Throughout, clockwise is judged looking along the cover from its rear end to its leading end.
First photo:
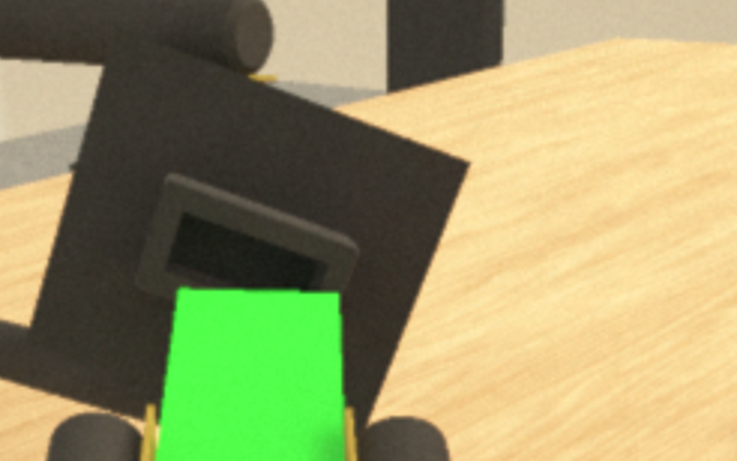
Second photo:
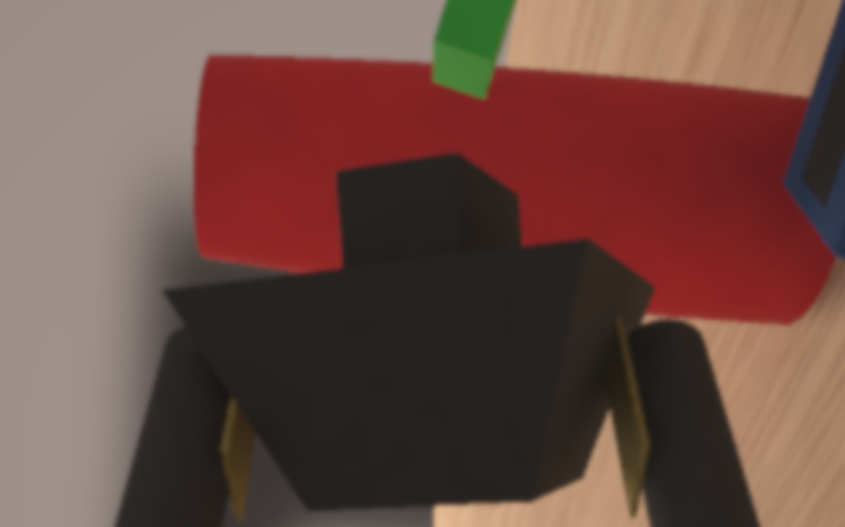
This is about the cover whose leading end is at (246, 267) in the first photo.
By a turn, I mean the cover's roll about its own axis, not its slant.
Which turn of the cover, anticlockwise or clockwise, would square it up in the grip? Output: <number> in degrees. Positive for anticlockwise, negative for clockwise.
-18
